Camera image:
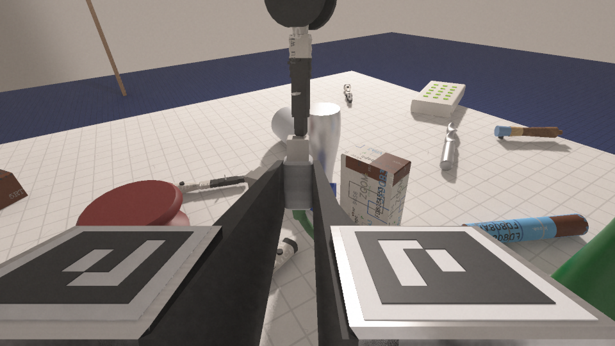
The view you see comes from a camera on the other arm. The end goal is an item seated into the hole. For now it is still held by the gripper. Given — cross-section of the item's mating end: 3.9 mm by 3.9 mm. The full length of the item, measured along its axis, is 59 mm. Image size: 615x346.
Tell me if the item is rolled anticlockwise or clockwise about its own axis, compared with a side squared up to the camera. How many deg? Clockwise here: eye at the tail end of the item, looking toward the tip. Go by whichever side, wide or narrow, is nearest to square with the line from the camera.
Unclear from this view: somewhere between 31.0° clockwise and 15.0° anticlockwise. A closer look or another angle would help.
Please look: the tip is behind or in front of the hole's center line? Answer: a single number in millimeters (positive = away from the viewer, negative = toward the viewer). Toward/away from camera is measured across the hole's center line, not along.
2.3
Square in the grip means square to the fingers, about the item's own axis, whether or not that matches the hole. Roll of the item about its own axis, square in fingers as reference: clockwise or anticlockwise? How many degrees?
Unclear from this view: somewhere between 7.0° clockwise and 40.0° anticlockwise. I'd look again from closer, or from another side.
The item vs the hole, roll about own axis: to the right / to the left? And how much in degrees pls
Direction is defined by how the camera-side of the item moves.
Hard to tell from this view: probably between 40.0° left and 6.0° right. I'd look again from closer, or from another side.
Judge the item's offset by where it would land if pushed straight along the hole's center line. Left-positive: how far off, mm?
-1.1 mm
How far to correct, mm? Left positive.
1.1 mm
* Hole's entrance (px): x=298, y=137
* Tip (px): x=300, y=135
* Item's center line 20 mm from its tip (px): x=300, y=81
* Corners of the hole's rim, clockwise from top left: x=292, y=135, x=303, y=135, x=303, y=138, x=292, y=138
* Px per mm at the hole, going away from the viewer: 0.6
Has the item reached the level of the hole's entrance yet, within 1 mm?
Yes
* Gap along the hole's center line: 0.2 mm
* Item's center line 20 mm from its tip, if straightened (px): x=300, y=81
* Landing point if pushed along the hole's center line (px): x=300, y=135
